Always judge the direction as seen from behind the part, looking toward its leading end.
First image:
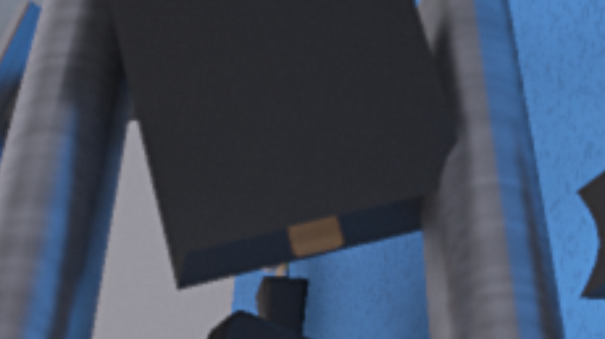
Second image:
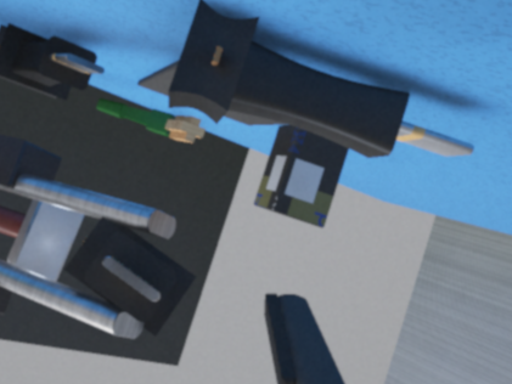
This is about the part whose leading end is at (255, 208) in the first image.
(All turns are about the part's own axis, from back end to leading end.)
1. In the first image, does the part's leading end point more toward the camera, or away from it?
Away

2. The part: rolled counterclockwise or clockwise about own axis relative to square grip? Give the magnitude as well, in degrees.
Counterclockwise, 17 deg

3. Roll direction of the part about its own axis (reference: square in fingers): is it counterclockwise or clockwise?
Counterclockwise
